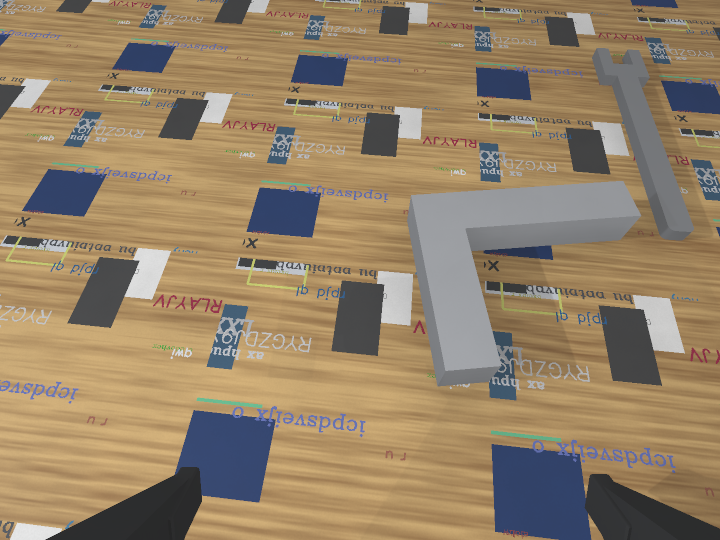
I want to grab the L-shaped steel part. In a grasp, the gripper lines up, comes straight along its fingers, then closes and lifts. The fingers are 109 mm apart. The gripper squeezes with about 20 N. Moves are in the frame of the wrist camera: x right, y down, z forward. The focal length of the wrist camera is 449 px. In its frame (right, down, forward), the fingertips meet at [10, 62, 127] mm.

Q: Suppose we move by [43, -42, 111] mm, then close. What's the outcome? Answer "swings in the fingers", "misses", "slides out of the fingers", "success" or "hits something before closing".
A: slides out of the fingers
